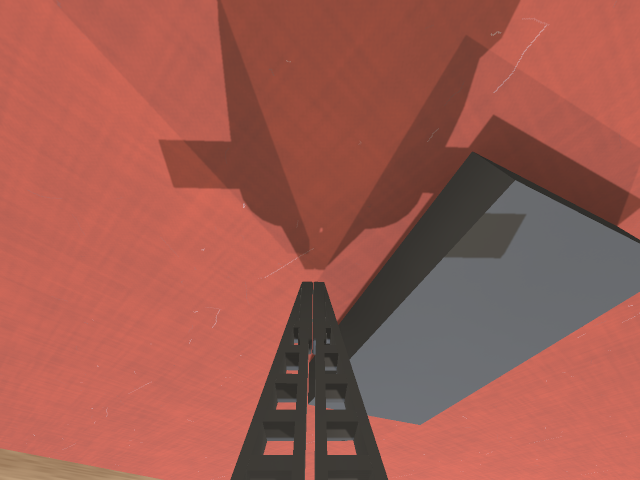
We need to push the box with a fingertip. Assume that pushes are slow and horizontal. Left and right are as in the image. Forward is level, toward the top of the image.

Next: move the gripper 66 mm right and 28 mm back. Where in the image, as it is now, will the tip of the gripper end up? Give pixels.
(433, 324)

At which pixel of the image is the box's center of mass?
(438, 329)

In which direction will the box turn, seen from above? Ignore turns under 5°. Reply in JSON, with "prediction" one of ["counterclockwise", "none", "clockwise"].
{"prediction": "none"}

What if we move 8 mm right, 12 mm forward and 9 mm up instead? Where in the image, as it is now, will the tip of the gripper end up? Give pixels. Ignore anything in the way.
(330, 285)

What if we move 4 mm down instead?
(313, 282)

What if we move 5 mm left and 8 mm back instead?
(302, 299)

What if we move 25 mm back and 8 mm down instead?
(313, 310)
